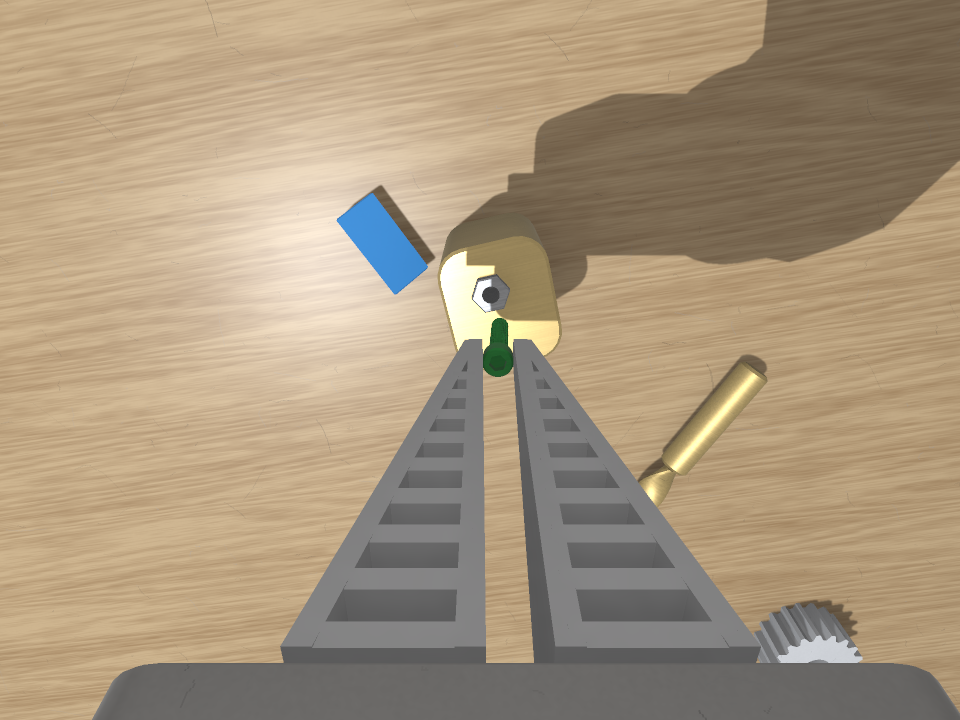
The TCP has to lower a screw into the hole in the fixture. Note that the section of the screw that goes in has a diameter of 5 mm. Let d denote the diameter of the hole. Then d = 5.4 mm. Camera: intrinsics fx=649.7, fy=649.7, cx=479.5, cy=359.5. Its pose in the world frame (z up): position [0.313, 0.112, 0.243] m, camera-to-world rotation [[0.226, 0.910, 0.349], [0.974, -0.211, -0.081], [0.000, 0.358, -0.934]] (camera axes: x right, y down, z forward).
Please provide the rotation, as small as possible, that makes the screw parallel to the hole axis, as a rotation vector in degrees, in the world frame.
[-2, 1, 0]
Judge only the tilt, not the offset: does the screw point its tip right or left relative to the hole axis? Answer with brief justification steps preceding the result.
Tip at (499,325)
30 mm back along its center line: (497,362)
If it were straight, that would be at (503,363)
The difference has a component of 5.5 px left
At about 4.05 px/mm, that's 5.5 / 4.05 = 1.4 mm
Its back end leans asin(1.4 / 30) = 3° that way, so its tip points right
Answer: right
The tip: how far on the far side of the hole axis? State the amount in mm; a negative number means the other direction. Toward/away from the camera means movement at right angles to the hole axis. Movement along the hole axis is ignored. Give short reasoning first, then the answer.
Tip at (499,325), hole at (490,295)
Gap along the axis ≈ 11.7 mm
Pushed straight in, it lands at (498,313)
Its miss has a component of 19.3 px away from the camera
Scale that way ≈ 3.16 px/mm
Offset = 19.3 / 3.16 = 6.1 mm
Answer: 6.1
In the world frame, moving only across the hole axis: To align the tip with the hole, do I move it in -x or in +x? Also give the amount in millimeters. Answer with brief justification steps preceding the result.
Move right ≈ -2.0 mm, along [0.15, 0.99, 0.00]
Move away from the camera ≈ -6.1 mm, along [0.99, -0.15, 0.00]
x: -2.0 × 0.15 + -6.1 × 0.99 = -6.3 mm
Answer: -x, 6.3 mm
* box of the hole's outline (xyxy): [482, 286, 499, 303]
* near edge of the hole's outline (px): (490,286)
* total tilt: 3 degrees
